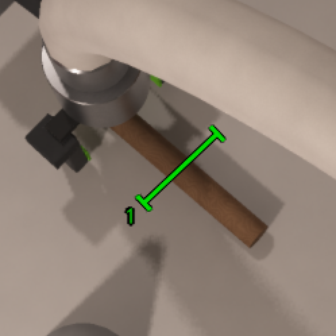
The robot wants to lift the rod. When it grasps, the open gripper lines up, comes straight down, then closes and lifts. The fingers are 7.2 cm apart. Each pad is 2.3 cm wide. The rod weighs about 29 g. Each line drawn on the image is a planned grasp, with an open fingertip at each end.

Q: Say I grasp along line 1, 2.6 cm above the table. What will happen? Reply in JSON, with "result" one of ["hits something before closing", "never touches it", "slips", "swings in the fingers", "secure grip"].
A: {"result": "never touches it"}
